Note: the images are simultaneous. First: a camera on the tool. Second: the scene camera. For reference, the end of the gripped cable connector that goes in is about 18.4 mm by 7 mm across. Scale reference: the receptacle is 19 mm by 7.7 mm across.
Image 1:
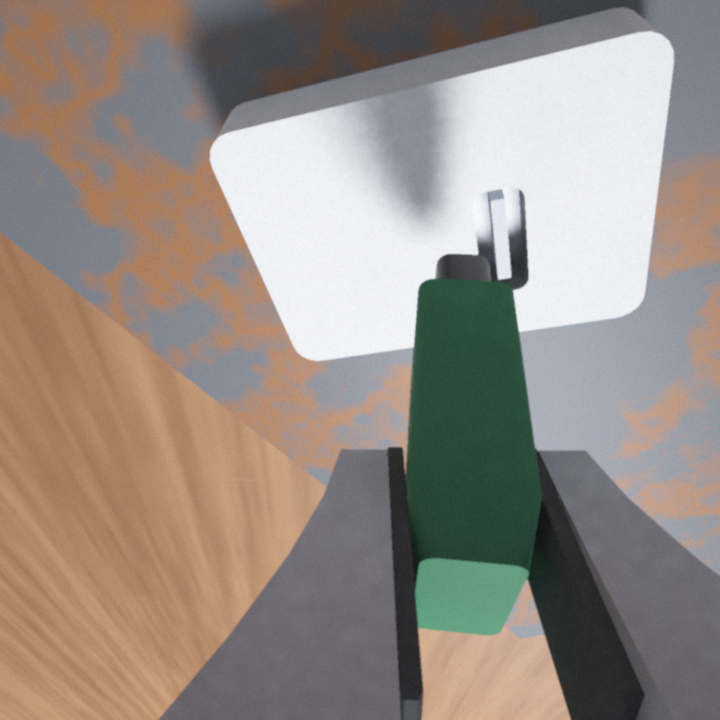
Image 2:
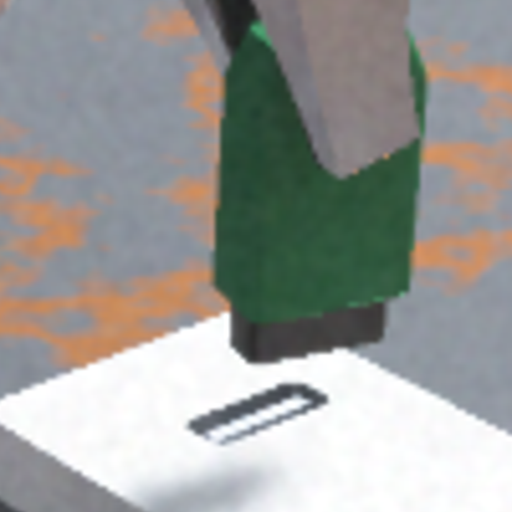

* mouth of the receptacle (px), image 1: (502, 244)
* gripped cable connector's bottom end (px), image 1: (456, 306)
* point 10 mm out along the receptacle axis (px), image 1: (511, 282)
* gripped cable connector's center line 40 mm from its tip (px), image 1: (463, 583)
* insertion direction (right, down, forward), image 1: [0.05, -0.70, 0.71]
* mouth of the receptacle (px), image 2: (258, 412)
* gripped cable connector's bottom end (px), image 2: (306, 341)
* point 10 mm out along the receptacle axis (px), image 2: (259, 341)
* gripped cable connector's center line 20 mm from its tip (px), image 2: (317, 195)
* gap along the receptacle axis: 13.2 mm
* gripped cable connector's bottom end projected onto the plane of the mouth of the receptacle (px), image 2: (304, 437)
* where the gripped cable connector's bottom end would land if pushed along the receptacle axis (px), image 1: (450, 253)
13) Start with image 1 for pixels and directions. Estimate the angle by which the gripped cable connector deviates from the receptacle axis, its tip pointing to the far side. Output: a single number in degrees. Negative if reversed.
-0.4
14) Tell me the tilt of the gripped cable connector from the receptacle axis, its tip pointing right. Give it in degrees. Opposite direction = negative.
+3.2
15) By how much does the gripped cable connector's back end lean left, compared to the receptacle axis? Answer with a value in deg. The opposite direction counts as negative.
+3.2
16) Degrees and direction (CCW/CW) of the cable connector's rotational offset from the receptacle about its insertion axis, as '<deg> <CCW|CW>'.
13.6 CW
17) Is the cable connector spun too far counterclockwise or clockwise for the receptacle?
Clockwise
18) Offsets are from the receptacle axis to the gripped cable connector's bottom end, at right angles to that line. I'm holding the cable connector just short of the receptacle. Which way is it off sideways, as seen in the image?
Left.
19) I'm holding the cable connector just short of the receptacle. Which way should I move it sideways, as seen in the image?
Right.
